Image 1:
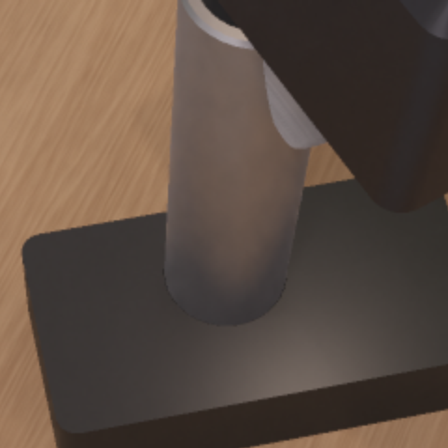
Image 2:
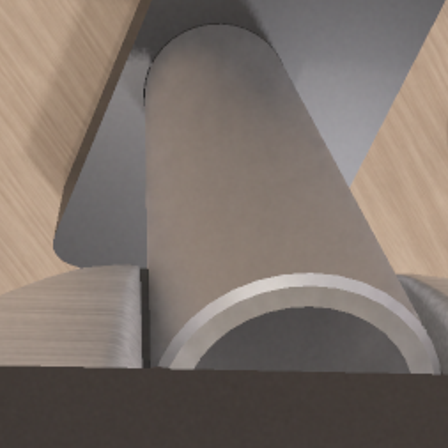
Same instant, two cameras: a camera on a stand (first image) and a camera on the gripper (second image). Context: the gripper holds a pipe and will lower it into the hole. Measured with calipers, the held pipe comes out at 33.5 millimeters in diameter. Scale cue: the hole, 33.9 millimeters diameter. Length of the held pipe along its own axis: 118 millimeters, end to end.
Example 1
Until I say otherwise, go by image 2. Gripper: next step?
It's lined up and straight, so slide it straight in.

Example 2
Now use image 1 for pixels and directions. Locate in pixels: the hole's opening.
[225, 271]

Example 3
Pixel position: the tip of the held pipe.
[225, 271]

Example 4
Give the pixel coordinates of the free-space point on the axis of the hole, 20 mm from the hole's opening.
[229, 233]

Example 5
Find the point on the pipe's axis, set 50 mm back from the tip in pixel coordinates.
[237, 168]

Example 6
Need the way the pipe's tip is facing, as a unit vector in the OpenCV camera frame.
[0.00, 0.40, 0.92]

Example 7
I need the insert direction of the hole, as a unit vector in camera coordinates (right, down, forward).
[0.00, 0.40, 0.92]

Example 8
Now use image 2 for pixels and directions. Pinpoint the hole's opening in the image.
[216, 94]

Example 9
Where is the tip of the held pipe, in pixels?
[217, 94]

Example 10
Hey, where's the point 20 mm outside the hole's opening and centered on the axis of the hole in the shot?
[223, 122]

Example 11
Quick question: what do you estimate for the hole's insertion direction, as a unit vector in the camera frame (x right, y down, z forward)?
[-0.08, -0.34, 0.94]

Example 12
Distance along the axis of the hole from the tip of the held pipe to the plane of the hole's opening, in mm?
0.1 mm

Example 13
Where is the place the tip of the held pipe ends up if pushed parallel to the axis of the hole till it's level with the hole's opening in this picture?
[217, 94]

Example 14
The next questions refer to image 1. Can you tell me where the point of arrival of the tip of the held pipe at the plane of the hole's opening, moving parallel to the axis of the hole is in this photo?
[225, 272]

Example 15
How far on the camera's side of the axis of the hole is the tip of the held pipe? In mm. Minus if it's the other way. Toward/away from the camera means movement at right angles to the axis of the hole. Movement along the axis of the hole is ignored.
0.2
